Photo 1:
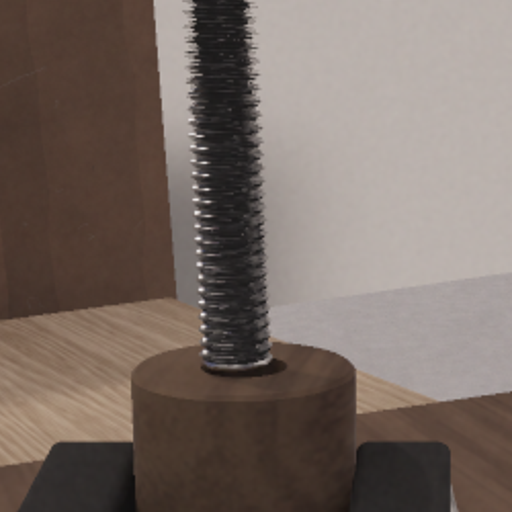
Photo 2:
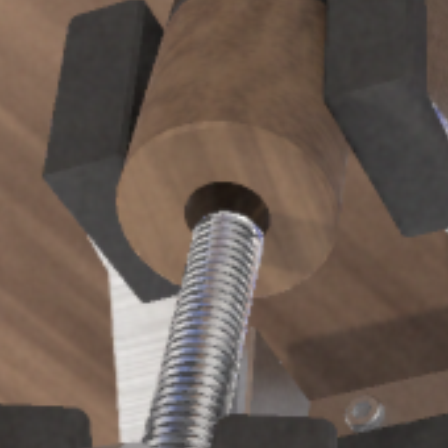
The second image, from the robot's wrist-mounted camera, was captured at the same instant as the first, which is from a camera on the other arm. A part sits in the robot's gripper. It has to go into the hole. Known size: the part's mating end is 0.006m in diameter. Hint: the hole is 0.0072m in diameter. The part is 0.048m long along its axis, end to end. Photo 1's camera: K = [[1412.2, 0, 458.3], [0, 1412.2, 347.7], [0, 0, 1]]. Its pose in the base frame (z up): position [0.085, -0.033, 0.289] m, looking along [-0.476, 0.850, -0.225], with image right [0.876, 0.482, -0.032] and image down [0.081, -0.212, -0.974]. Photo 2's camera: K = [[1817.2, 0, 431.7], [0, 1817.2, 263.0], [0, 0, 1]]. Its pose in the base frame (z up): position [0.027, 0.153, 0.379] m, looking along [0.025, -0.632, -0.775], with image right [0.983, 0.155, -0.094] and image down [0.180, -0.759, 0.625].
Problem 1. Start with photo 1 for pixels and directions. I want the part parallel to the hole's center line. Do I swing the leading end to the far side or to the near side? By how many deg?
Near side, 1°

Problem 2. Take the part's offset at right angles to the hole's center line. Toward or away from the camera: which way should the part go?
Away from the camera

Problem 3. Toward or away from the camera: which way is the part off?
Toward the camera

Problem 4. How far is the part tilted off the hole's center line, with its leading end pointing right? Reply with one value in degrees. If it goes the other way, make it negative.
1
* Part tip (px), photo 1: (236, 362)
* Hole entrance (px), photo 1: (244, 366)
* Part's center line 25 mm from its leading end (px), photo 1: (222, 52)
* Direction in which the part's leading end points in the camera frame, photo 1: [0.01, 0.97, 0.26]
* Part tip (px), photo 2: (229, 236)
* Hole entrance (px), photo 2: (227, 216)
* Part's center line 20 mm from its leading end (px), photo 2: (190, 406)
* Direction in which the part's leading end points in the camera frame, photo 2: [0.06, -0.64, 0.76]
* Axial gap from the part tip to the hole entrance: 0.7 mm
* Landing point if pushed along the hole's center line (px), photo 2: (230, 231)
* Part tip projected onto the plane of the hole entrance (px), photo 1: (236, 371)

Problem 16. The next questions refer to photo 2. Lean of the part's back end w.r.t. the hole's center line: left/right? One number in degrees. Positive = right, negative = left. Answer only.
0
